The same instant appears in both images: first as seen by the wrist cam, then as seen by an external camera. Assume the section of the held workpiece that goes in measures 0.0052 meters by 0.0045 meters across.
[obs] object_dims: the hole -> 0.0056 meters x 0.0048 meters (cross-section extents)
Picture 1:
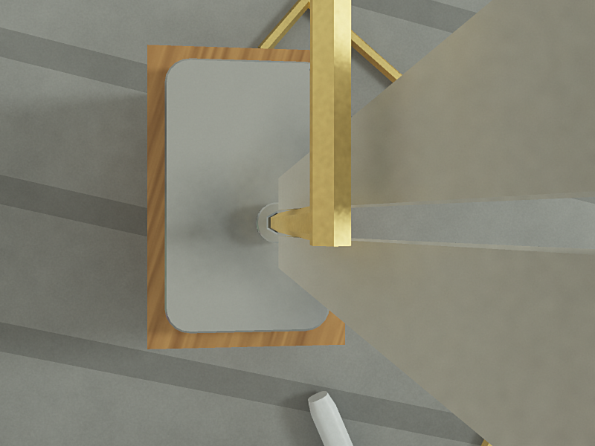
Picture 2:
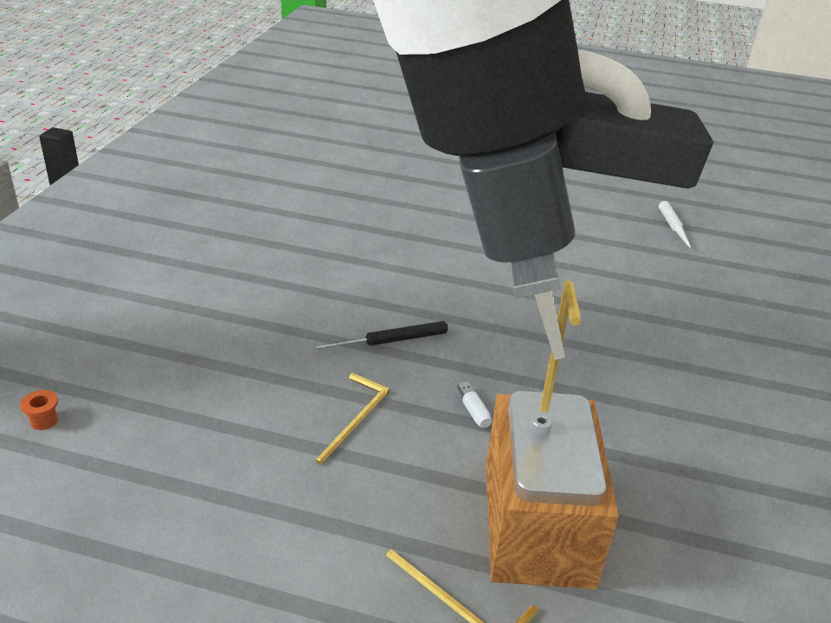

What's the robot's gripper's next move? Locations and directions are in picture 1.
It's lined up and straight, so guide it straight in.
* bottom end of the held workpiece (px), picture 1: (279, 222)
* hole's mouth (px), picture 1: (277, 222)
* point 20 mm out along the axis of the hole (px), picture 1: (282, 222)
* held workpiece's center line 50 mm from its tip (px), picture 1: (300, 223)
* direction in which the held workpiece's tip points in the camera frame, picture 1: [-0.11, 0.00, 0.99]
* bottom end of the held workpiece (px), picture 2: (544, 410)
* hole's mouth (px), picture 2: (542, 419)
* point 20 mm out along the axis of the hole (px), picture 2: (547, 392)
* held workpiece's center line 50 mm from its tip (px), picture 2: (558, 338)
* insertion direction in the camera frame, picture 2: [-0.06, 0.81, 0.58]
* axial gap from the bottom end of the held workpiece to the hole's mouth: 7.5 mm
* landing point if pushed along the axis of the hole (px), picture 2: (542, 420)
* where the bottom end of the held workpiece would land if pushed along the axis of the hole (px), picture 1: (277, 222)
